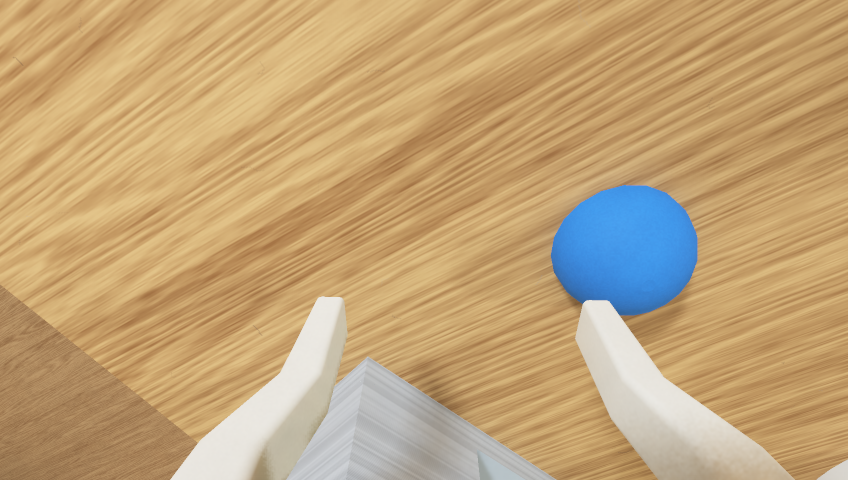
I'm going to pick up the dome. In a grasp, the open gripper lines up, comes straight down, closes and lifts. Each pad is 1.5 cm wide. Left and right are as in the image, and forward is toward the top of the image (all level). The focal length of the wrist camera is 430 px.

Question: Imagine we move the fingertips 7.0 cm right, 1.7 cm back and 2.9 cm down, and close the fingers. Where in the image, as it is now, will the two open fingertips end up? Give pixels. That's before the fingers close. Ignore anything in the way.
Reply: (559, 306) and (742, 309)

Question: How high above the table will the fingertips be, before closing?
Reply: 1.4 cm

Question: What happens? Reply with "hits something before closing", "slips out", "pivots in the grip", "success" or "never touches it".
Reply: slips out
